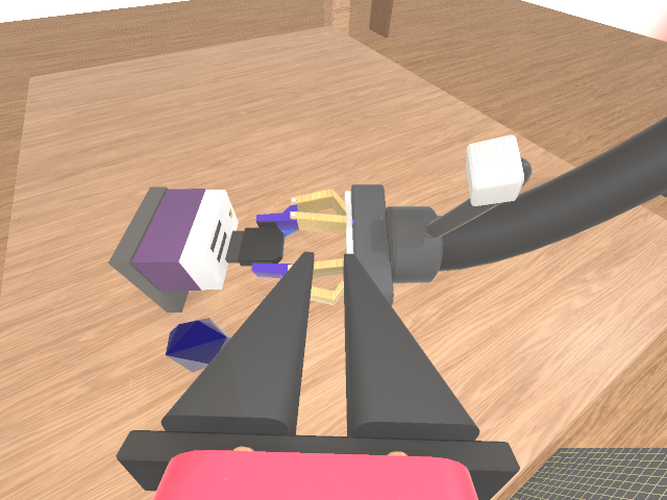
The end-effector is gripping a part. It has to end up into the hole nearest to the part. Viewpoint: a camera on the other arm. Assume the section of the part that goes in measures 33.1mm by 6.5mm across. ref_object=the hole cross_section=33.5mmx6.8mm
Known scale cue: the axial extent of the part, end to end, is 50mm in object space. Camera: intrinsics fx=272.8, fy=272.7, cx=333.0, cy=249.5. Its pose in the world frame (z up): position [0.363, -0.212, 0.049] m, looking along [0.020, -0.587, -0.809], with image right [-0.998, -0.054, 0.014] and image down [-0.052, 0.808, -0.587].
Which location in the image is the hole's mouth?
[222, 246]
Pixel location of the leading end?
[229, 246]
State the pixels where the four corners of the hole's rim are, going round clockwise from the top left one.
[224, 230], [226, 235], [219, 263], [216, 259]
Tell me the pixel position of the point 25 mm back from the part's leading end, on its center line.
[256, 246]
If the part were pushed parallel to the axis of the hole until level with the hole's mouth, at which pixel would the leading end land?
[220, 246]
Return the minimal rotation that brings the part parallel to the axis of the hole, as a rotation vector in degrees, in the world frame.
[0, 0, 0]
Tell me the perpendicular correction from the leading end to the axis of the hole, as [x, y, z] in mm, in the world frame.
[0.2, -2.4, -3.1]
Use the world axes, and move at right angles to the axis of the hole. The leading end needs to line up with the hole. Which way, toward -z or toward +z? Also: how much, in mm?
3.1 mm -z
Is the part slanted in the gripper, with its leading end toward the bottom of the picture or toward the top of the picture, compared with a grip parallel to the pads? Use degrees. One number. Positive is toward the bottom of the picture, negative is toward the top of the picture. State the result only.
0
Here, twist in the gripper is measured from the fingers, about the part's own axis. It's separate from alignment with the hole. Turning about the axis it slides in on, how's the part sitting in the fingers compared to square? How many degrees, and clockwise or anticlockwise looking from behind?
16 degrees clockwise
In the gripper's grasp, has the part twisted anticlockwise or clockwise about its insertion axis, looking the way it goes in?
Clockwise
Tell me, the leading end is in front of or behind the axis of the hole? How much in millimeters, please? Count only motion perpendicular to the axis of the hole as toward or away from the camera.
Unclear from this view: somewhere between 11.0 mm in front and 0.0 mm. I'd look again from closer, or from another side.
